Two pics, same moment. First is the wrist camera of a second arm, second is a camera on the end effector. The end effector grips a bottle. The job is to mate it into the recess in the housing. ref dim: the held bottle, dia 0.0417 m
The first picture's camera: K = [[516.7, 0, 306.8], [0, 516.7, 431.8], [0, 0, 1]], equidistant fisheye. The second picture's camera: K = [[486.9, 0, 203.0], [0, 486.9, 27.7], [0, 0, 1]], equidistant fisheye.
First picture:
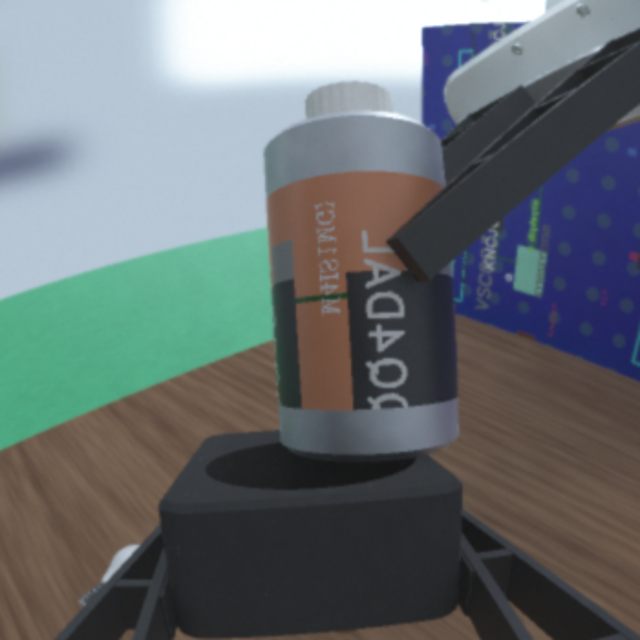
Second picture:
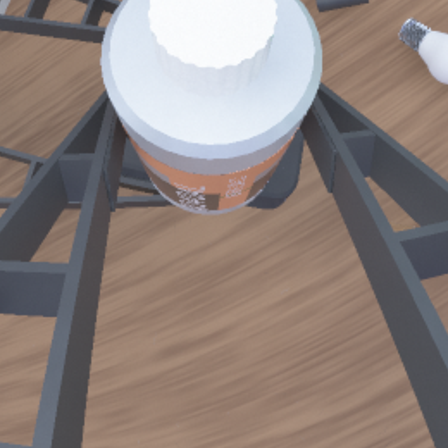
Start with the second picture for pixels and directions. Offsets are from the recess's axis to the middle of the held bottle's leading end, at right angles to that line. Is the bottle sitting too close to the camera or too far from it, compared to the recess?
Too close

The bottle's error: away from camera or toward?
Toward the camera.
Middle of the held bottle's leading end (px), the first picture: (369, 442)
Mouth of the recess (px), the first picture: (310, 459)
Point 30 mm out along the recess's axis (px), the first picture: (301, 315)
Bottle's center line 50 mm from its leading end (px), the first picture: (358, 229)
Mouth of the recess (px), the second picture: (183, 101)
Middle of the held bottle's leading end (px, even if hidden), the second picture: (209, 151)
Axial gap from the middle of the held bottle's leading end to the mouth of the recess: 0.2 mm
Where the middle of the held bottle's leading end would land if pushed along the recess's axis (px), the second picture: (209, 151)
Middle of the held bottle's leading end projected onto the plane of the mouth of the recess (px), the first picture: (369, 443)

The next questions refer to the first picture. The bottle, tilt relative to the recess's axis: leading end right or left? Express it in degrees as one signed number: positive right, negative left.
0
